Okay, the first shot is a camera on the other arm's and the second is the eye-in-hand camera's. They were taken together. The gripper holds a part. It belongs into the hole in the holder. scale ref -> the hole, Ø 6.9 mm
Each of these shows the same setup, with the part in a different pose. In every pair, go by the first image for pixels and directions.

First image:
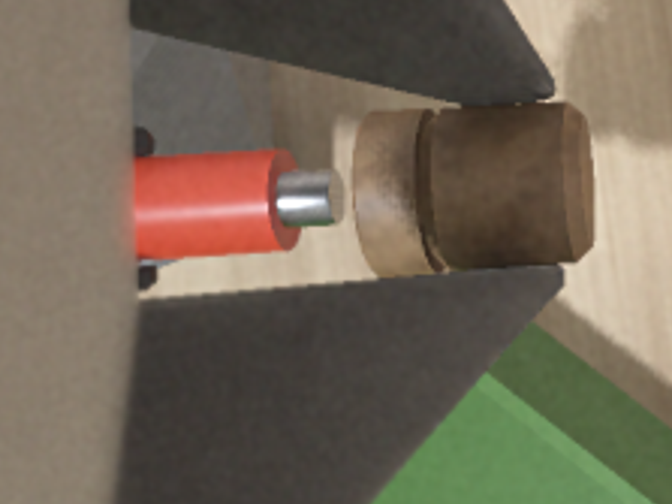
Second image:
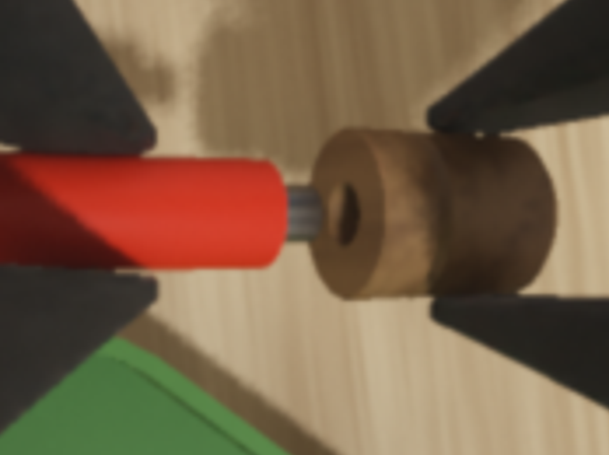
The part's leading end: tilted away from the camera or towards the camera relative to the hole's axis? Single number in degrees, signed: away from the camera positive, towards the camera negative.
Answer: 0.0

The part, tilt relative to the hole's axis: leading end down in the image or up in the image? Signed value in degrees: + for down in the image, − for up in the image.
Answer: 0.0

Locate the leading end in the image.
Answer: (337, 196)

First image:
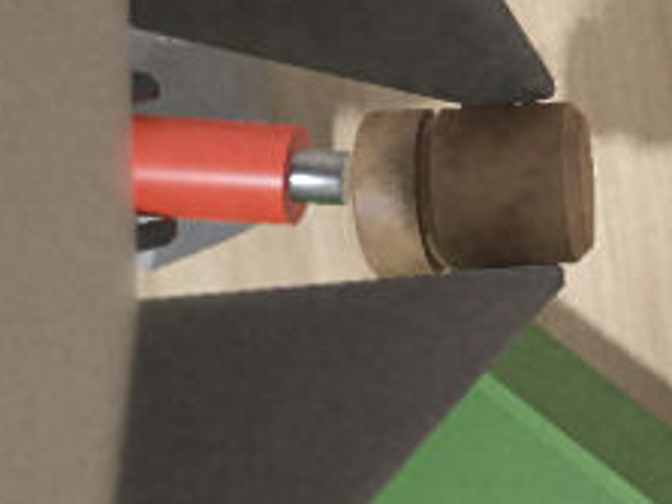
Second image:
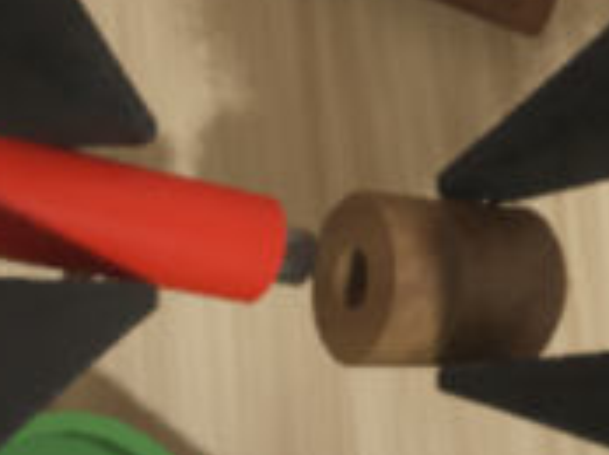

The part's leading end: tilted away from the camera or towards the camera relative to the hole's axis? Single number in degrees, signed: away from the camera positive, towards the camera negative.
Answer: +1.8

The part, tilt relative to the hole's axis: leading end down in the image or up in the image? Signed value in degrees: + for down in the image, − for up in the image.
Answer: +7.5

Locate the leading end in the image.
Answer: (348, 178)

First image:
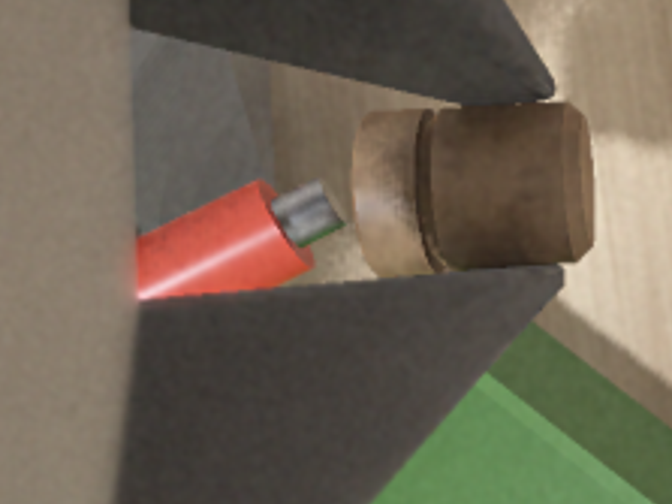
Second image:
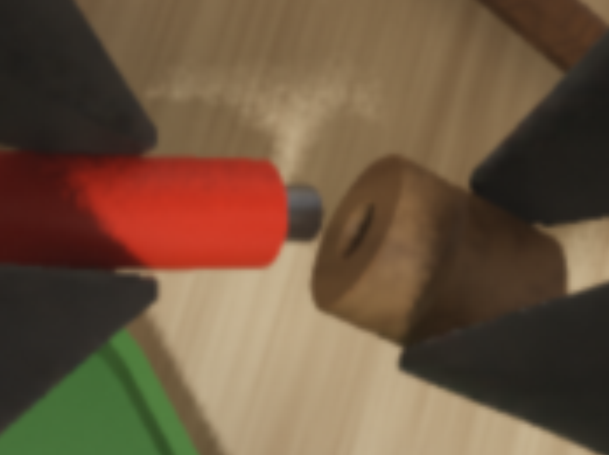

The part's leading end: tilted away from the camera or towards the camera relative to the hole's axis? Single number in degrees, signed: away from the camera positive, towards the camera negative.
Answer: +7.5

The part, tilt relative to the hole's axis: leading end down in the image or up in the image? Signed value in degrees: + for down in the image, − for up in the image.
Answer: -24.9

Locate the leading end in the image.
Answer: (333, 200)
